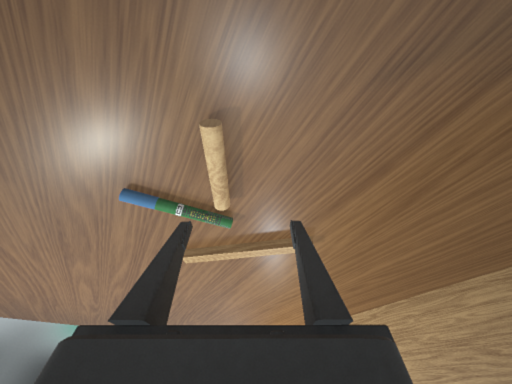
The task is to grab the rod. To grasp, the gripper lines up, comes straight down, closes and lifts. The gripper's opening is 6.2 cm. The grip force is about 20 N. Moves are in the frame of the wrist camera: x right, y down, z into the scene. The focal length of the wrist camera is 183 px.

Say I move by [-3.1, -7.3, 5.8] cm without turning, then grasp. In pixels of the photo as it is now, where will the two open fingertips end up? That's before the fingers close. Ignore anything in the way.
[180, 136] and [245, 135]

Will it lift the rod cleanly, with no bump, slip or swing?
Yes

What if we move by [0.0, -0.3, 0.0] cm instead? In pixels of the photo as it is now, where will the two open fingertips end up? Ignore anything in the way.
[192, 219] and [289, 218]

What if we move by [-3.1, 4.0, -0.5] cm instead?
[137, 291] and [239, 291]

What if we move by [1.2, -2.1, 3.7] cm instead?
[221, 190] and [296, 189]

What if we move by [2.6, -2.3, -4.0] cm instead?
[219, 184] and [369, 182]
